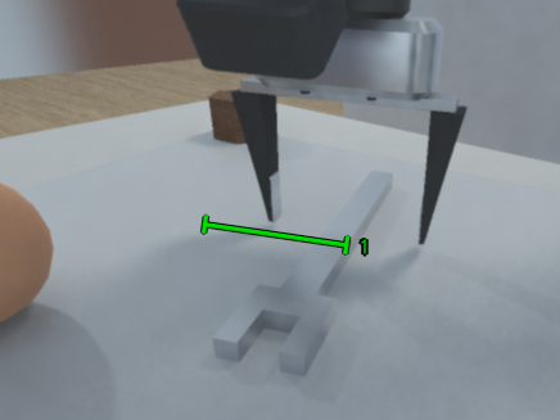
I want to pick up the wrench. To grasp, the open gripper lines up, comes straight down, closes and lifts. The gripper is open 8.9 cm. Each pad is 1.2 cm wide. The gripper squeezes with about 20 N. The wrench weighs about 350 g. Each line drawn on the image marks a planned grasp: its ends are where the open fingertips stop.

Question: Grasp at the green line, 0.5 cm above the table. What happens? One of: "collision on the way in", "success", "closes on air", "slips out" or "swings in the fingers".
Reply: collision on the way in
